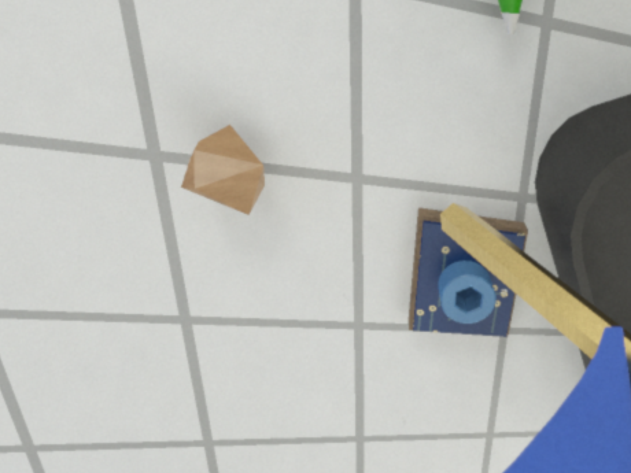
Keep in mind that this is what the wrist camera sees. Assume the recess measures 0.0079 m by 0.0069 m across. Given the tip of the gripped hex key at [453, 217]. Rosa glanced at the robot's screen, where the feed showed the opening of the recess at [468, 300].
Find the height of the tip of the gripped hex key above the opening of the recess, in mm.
20.3 mm

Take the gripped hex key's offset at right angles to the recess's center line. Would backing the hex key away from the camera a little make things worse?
No

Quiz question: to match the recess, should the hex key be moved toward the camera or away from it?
Away from it

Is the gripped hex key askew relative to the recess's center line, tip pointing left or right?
left

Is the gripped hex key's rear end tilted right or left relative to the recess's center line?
right

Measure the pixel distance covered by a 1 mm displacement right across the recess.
3.6

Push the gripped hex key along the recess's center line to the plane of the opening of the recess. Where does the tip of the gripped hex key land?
[446, 189]

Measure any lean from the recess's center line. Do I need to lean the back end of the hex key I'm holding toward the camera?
Yes.

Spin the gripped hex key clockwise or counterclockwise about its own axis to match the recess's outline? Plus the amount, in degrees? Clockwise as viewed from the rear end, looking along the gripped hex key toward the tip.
clockwise, 13.2 degrees

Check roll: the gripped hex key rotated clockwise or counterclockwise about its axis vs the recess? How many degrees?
counterclockwise, 13.2 degrees

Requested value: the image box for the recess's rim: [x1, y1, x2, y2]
[455, 288, 481, 312]
